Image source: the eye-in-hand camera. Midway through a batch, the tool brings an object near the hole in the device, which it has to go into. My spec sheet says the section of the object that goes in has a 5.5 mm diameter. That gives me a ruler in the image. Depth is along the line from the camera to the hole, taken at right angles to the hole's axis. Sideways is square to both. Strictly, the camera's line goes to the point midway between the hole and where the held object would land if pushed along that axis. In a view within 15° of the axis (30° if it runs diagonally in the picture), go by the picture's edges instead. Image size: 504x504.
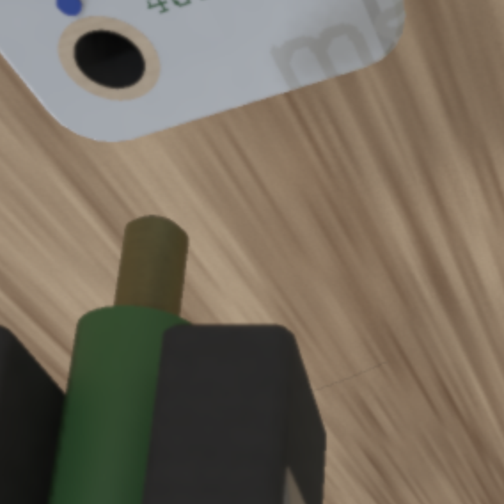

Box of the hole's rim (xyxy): [73, 29, 145, 88]
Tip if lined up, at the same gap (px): [94, 149]
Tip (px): [158, 227]
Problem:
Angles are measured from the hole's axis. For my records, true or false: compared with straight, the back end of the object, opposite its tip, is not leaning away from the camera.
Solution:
False
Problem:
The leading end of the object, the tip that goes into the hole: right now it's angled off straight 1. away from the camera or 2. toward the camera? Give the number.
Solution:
2
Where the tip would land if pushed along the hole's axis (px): [168, 140]
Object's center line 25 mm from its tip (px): [122, 493]
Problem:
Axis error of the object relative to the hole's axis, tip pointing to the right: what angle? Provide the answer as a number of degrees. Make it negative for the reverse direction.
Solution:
1
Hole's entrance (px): [109, 59]
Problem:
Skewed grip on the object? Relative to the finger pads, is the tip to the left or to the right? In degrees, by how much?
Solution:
0°
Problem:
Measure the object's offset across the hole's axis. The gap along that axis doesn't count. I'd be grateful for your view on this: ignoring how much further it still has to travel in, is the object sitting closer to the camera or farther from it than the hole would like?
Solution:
farther
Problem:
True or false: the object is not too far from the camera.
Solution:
False
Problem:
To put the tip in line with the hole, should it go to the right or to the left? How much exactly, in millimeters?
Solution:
Left, 5.8 mm
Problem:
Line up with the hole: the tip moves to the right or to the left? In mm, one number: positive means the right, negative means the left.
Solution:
-5.8
